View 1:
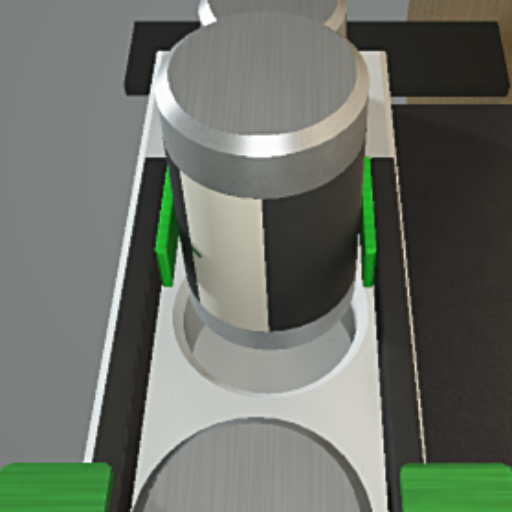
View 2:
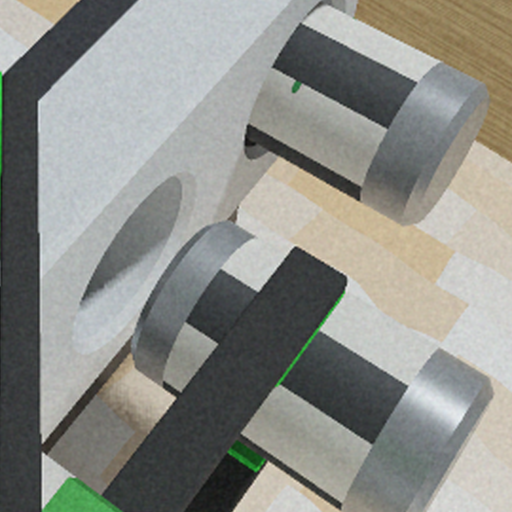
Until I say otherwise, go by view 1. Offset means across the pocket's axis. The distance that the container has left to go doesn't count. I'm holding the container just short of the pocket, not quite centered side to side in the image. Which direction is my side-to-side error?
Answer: Rightward.
